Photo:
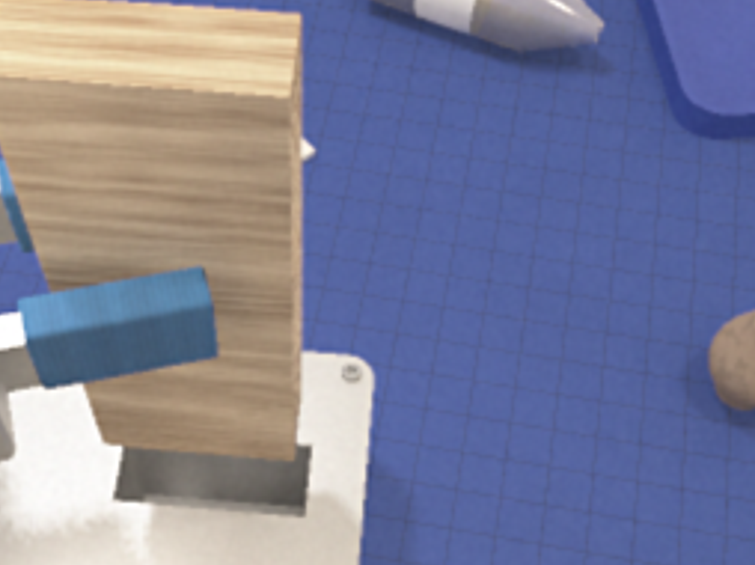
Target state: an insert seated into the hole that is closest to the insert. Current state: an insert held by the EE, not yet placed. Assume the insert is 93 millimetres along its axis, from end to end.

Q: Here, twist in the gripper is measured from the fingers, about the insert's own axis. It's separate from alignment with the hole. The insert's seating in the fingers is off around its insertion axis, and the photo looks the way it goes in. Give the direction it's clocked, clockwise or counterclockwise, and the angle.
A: clockwise, 18.7°

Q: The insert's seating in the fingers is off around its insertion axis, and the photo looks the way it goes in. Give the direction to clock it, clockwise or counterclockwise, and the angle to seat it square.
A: counterclockwise, 18.7°

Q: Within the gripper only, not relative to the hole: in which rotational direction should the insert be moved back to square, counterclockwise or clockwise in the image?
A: Counterclockwise
